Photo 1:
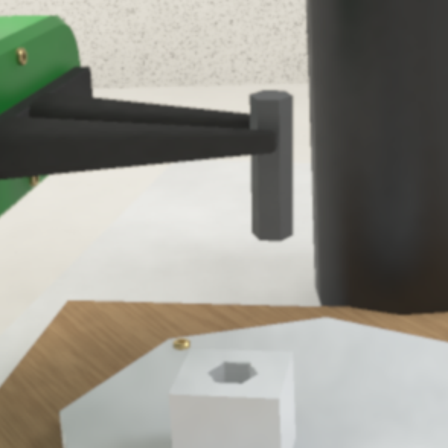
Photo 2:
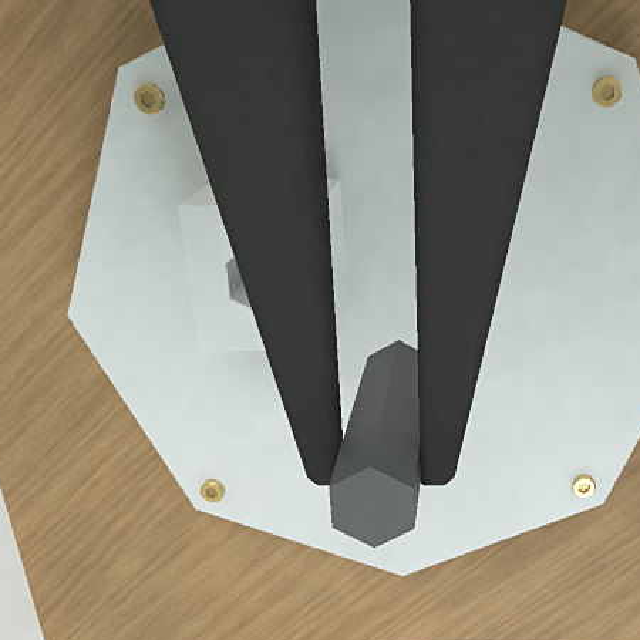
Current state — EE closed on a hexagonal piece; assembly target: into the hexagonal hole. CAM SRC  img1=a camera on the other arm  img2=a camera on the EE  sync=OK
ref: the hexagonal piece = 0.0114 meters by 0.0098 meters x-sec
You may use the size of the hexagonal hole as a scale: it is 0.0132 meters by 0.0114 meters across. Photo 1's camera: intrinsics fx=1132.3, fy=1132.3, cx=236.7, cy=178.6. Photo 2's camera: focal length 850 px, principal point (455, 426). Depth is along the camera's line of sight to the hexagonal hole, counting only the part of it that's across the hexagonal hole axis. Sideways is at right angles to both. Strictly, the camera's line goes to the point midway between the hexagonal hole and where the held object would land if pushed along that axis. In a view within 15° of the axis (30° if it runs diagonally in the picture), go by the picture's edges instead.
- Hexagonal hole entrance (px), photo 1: (232, 372)
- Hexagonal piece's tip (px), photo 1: (272, 234)
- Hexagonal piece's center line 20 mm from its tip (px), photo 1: (271, 163)
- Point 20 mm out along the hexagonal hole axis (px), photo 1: (228, 299)
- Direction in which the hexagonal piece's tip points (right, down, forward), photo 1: [0.02, 0.95, 0.32]
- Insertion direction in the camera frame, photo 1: [0.05, 0.95, 0.29]
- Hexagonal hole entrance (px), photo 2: (259, 280)
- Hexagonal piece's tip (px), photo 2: (399, 373)
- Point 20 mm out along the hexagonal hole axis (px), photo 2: (233, 315)
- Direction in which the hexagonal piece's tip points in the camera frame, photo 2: [0.03, -0.47, 0.88]
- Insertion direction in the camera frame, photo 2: [0.00, -0.44, 0.90]
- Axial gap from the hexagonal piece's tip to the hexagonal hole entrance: 27.5 mm
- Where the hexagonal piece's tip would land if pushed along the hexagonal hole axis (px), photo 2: (408, 317)
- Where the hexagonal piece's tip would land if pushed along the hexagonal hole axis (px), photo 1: (276, 328)
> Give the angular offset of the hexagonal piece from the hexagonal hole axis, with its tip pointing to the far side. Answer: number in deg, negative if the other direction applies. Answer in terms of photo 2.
-2
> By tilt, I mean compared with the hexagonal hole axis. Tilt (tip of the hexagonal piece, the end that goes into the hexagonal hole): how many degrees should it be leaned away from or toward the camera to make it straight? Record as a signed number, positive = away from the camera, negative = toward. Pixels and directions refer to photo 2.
2°
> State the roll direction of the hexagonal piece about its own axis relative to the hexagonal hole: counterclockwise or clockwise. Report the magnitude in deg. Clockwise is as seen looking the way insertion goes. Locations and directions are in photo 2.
Clockwise, 1 degree
